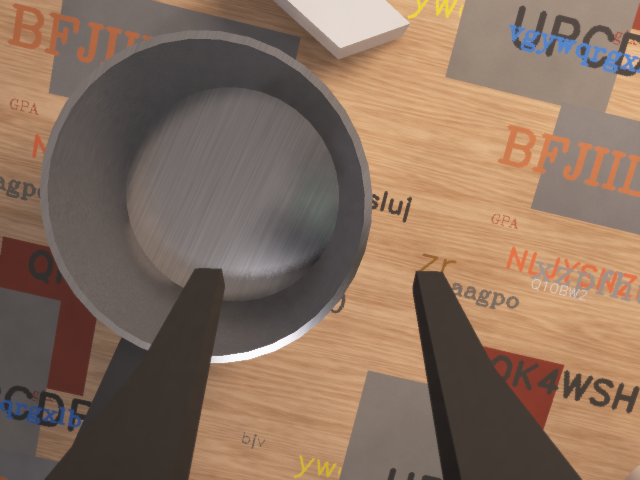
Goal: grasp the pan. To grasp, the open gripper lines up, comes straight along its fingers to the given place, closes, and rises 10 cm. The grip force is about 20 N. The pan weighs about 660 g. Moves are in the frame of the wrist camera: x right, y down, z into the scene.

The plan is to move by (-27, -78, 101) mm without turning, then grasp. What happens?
A finger hits the pan on the way in.
